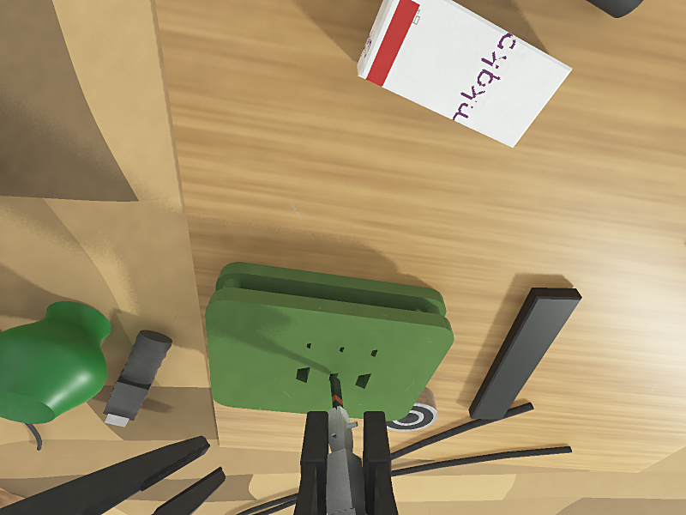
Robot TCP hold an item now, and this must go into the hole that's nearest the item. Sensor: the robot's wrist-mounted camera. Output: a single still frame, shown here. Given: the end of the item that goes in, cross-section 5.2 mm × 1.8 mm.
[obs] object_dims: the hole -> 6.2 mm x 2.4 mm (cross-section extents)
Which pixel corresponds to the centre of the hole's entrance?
(332, 377)
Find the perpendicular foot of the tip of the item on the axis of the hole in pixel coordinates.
(332, 381)
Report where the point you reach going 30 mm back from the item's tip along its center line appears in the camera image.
(344, 473)
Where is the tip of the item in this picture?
(334, 378)
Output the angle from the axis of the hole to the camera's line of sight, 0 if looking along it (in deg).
59 degrees
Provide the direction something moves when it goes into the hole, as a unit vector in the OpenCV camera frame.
[0.00, -0.65, 0.76]
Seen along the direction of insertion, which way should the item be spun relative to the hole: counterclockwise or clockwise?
It should be spun clockwise.
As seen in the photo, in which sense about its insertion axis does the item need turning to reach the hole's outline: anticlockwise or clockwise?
clockwise
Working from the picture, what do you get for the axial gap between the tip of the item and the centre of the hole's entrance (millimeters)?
1.4 mm
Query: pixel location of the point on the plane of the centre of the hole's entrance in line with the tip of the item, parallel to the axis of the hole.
(334, 374)
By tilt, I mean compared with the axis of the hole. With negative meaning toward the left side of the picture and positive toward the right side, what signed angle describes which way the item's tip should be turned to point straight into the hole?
+7°
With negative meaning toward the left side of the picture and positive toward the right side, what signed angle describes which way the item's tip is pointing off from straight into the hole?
-7°
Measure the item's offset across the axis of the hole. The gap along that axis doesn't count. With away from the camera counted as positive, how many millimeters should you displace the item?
2.3 mm
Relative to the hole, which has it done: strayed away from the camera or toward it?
toward
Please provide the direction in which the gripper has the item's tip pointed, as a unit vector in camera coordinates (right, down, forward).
[-0.12, -0.66, 0.74]
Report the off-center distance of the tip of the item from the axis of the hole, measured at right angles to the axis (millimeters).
2.3 mm
